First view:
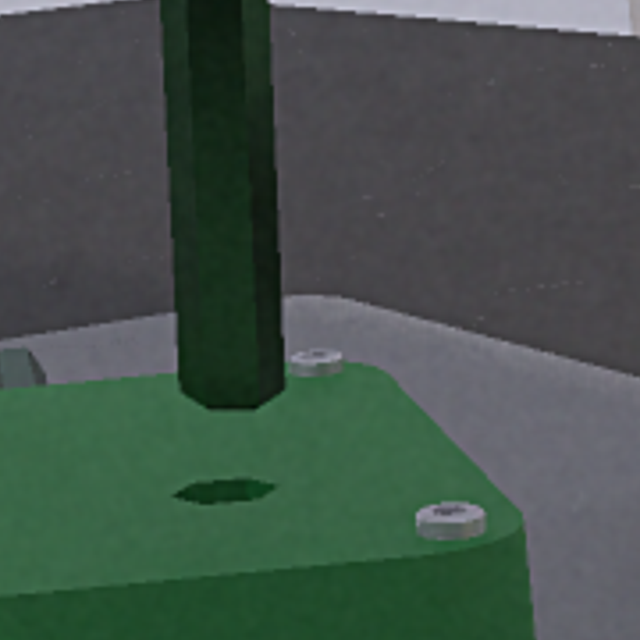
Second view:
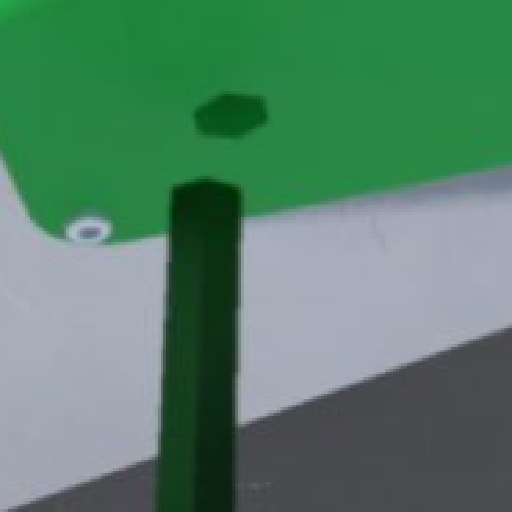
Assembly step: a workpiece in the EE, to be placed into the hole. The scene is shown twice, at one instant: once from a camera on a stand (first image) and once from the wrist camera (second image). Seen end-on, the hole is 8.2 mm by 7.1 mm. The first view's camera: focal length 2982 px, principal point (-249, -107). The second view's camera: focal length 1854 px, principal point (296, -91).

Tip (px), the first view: (232, 396)
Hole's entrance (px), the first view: (225, 491)
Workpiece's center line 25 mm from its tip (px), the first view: (217, 66)
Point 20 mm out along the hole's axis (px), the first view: (198, 226)
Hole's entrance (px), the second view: (231, 116)
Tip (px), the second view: (206, 194)
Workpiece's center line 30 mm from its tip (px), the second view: (196, 500)
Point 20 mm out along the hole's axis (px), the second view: (258, 293)
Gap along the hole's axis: 8 mm
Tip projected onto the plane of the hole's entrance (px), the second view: (197, 128)
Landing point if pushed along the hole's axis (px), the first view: (243, 501)

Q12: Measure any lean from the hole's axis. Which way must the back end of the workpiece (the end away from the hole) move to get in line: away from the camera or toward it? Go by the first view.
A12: Away from the camera

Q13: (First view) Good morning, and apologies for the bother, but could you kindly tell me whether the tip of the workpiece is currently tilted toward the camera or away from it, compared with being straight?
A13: Away

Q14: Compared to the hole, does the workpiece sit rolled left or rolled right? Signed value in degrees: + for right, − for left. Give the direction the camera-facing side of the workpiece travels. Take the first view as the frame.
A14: -8

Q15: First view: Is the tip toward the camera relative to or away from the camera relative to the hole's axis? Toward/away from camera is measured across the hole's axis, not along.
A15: Toward

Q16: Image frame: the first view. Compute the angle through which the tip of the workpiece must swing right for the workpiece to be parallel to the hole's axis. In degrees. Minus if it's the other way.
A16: 3
